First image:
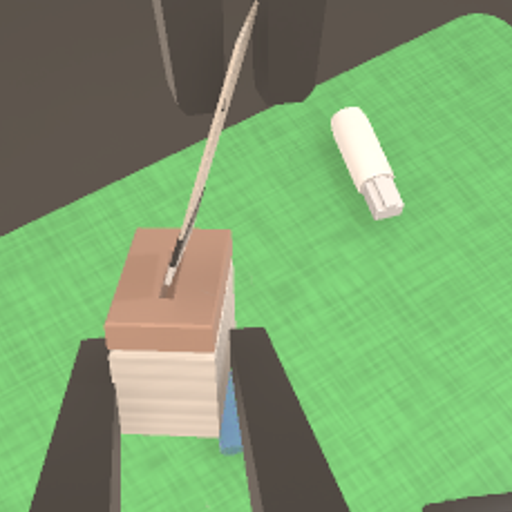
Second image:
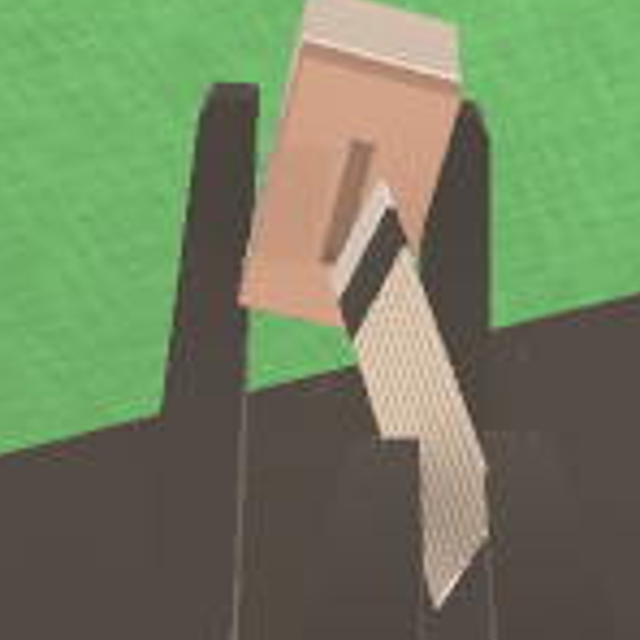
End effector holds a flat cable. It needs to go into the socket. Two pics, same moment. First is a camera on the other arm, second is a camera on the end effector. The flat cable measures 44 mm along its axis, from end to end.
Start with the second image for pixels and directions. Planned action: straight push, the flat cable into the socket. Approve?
No. Swing the flat cable's tail end 15° to the left and 15° nearer to the camera, pivoting on its tip. Turn it 7° anticlockwise, as seen from its tail end. Shift the flat cable 0.13 cm to the left and 0.10 cm nearer to the camera. Then push it straight in.
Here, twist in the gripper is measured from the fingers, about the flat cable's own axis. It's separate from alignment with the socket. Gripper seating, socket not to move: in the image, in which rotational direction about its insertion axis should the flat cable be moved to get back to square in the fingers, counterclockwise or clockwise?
Counterclockwise
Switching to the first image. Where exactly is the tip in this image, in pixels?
(178, 257)
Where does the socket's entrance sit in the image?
(171, 272)
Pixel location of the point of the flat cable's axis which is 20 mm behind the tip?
(206, 162)
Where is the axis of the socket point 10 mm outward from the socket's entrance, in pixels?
(166, 218)
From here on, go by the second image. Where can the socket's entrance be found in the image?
(346, 205)
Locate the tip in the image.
(357, 229)
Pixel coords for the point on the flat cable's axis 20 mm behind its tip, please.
(403, 367)
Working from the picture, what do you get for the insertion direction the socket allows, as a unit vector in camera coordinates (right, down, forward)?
[-0.06, -0.51, 0.86]
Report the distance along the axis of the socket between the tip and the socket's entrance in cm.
0.34 cm
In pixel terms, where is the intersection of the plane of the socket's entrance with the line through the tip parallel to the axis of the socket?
(358, 215)
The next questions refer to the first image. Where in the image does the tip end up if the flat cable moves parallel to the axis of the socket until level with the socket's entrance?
(179, 275)
